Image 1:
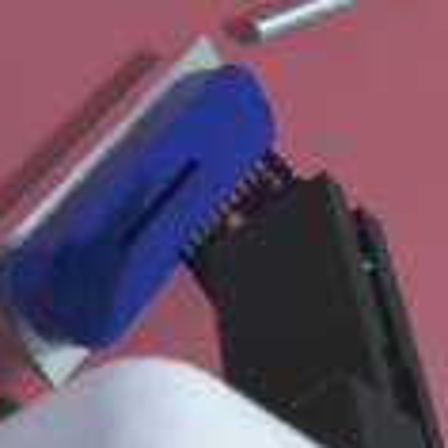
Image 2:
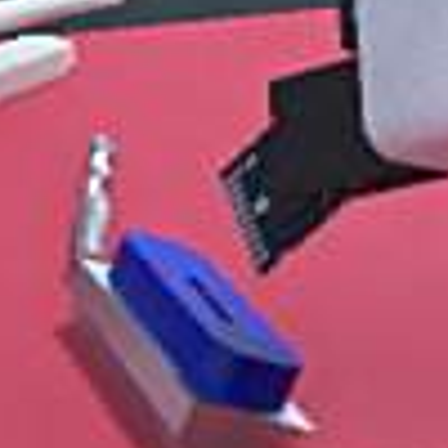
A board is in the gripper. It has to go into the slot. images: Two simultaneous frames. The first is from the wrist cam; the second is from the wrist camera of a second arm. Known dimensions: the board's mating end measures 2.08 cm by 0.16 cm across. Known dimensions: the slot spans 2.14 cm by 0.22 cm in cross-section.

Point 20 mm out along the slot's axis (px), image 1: [253, 196]

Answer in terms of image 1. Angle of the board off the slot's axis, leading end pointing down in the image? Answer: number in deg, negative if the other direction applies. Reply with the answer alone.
-24.2

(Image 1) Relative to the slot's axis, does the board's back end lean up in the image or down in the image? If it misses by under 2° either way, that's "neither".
Down
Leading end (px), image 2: [241, 224]
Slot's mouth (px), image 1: [161, 201]
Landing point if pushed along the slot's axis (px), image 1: [156, 205]

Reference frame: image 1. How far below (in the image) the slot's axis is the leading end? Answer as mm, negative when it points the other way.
1
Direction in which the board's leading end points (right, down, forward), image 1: [-0.21, -0.29, 0.93]
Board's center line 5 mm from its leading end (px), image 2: [258, 209]
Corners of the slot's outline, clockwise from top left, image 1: [194, 154], [200, 165], [126, 250], [119, 239]
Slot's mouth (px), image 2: [208, 298]
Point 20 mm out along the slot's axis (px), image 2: [249, 196]
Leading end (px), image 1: [224, 202]
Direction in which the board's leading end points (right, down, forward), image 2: [-0.65, 0.43, 0.62]

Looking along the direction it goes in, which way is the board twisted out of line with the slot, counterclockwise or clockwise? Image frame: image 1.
It's twisted 19.6° counterclockwise out of line.

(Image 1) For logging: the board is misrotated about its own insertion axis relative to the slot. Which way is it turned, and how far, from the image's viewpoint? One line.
counterclockwise 19.6 degrees
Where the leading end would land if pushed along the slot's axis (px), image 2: [210, 300]

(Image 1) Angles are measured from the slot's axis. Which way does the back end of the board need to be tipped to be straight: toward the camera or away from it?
The back end needs to be tipped away from the camera.

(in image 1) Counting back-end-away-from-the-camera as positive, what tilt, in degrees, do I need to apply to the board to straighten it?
25.2 degrees
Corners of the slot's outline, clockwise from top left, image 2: [183, 274], [193, 277], [234, 323], [223, 320]
